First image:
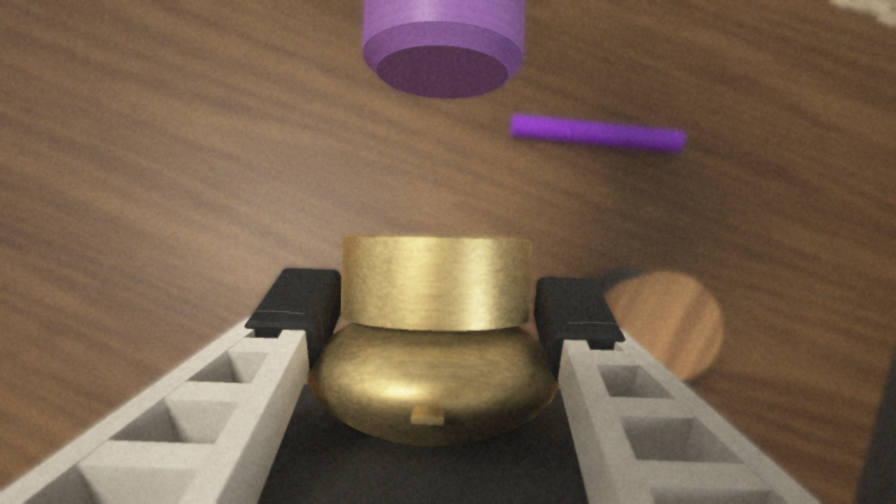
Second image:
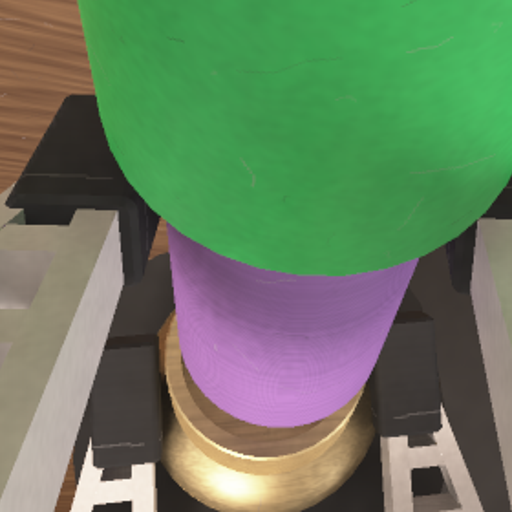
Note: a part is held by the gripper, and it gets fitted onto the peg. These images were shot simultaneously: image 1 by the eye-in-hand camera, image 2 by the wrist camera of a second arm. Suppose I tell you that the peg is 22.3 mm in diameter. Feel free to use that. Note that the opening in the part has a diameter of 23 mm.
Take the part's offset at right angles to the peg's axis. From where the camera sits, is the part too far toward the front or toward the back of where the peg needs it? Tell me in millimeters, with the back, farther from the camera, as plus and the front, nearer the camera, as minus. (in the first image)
+5.0 mm
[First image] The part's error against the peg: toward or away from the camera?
Away
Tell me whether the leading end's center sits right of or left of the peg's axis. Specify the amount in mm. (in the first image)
right, 0.1 mm
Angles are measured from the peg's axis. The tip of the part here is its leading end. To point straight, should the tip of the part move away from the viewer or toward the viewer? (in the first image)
away
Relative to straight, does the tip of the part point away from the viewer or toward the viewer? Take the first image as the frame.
toward
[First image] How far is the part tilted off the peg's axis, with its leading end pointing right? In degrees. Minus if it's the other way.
-1
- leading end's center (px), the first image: (437, 238)
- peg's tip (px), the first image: (442, 75)
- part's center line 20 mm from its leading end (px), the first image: (434, 374)
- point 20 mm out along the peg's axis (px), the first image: (437, 217)
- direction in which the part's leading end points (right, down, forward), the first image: [0.02, -1.00, 0.00]
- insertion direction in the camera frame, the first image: [0.03, -1.00, 0.06]
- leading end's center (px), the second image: (267, 349)
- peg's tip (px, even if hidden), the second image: (280, 327)
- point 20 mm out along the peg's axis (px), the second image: (272, 382)
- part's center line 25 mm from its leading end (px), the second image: (262, 394)
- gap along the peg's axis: 22.4 mm
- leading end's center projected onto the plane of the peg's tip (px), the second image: (275, 284)
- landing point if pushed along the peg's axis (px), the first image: (442, 89)
